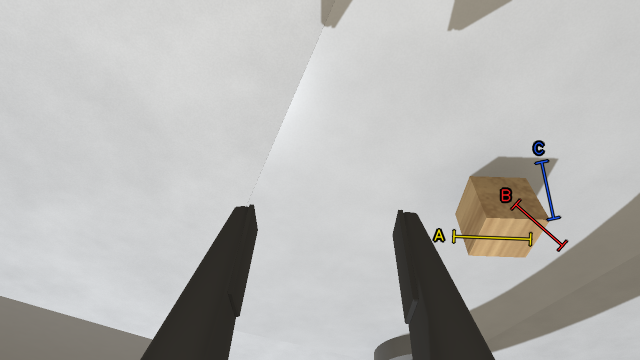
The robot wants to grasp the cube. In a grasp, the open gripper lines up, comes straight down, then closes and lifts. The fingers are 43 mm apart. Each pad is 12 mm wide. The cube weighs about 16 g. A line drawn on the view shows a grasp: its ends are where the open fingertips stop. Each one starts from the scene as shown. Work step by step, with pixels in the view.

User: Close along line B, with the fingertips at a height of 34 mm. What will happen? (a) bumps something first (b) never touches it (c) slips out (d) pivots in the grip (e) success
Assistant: Open fingertips: (515, 204) and (562, 245)
Way in: clear.
Between the pads: nothing. They close 4 mm short of it.
Answer: b

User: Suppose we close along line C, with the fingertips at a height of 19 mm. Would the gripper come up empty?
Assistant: Open fingertips: (541, 162) and (553, 218)
Way in: clear.
The fingers overlap it by 12 mm from their tips.
They meet a corner or a slope.
That's too steep for friction to hold.
Answer: Yes.
